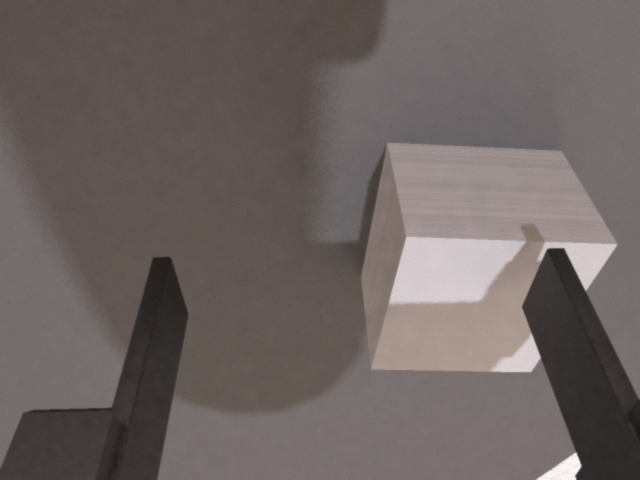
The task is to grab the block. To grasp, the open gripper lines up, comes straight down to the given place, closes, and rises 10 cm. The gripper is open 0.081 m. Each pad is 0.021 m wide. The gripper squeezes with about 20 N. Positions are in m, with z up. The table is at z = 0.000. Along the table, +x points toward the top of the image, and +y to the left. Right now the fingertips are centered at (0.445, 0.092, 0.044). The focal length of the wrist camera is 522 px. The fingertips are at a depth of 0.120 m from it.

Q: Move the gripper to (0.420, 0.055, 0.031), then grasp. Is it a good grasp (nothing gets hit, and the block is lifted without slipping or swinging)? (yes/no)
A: yes
